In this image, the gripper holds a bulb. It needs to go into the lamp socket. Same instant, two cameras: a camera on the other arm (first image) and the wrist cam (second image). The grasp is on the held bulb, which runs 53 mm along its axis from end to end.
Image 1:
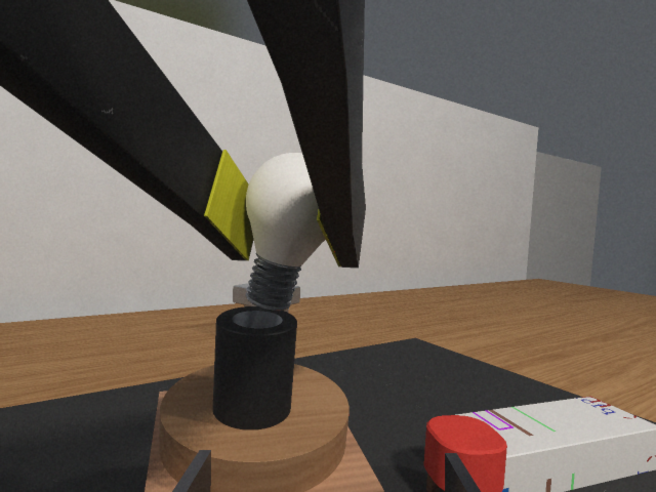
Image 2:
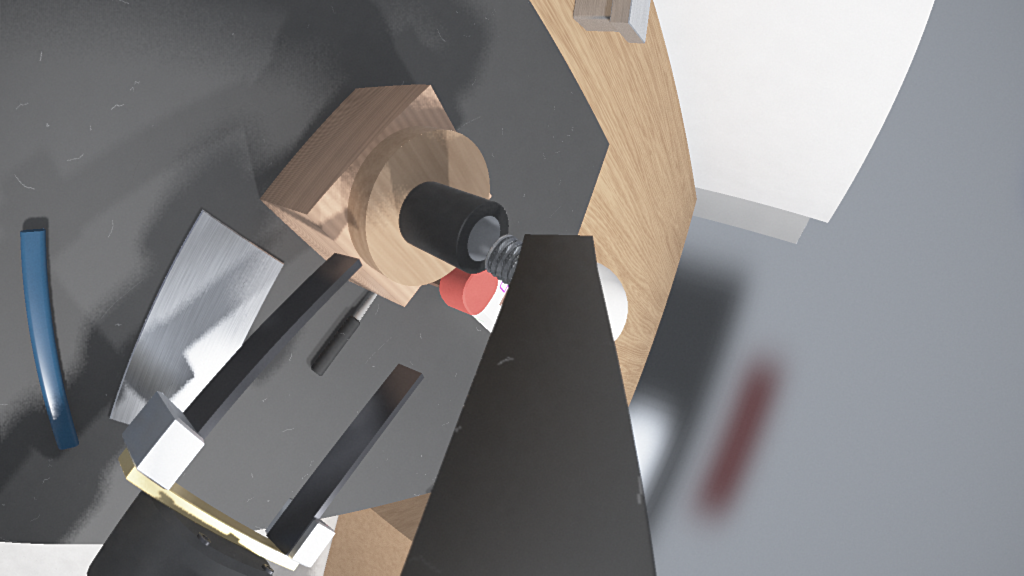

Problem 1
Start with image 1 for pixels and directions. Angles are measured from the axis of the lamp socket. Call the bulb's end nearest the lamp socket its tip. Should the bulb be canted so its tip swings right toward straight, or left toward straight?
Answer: Right
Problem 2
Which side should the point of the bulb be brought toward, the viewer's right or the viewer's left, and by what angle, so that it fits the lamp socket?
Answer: The viewer's right, 11°
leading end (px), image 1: (267, 301)
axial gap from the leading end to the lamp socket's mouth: 0.0073 m
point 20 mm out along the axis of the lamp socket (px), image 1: (260, 265)
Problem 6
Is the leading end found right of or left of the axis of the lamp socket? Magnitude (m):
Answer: right, 0.0032 m
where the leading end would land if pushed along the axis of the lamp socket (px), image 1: (266, 320)
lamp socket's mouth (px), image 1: (257, 319)
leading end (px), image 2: (499, 252)
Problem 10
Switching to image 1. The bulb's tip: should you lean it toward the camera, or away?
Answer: toward
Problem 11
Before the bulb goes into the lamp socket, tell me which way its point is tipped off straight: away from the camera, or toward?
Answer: Away
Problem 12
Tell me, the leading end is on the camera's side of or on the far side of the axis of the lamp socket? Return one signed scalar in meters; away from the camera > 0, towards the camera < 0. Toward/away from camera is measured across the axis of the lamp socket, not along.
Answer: -0.0011
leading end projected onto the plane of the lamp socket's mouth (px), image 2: (484, 246)
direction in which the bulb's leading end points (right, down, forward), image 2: [-0.75, -0.53, 0.39]
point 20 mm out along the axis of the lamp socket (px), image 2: (525, 256)
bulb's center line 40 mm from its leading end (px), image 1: (297, 193)
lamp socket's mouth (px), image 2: (484, 238)
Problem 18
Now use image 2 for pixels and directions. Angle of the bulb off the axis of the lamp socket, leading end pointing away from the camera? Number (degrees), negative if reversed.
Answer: -8
